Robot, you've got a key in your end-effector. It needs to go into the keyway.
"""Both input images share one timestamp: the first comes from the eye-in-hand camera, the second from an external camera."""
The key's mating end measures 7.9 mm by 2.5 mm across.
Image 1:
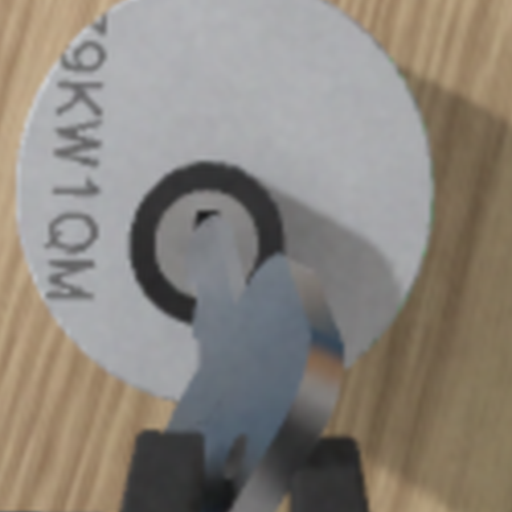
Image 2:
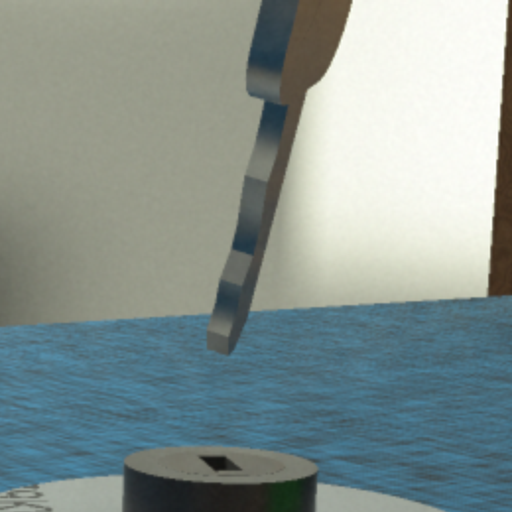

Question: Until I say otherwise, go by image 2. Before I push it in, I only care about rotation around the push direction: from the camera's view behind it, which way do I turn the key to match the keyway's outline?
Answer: Counterclockwise
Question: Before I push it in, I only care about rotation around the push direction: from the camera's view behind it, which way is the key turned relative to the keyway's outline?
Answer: Clockwise
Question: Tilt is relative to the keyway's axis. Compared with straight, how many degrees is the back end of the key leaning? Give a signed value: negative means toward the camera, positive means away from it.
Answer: -14°
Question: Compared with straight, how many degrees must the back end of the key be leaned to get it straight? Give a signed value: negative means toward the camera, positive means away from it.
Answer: +14°
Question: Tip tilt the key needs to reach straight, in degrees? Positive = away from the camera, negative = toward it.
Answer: -14°
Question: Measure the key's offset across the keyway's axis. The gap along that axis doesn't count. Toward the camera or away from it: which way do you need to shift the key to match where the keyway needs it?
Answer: Toward
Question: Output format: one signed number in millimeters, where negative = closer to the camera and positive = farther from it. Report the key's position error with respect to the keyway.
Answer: 2.1
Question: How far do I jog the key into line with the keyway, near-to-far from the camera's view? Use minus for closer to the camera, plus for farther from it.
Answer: -2.1 mm
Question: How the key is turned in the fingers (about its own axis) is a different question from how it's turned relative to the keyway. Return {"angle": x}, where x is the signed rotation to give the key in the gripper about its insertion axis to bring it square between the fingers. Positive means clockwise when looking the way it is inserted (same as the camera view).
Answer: {"angle": -29}
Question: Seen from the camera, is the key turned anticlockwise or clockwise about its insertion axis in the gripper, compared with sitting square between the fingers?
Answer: Clockwise
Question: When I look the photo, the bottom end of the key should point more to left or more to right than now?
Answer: right
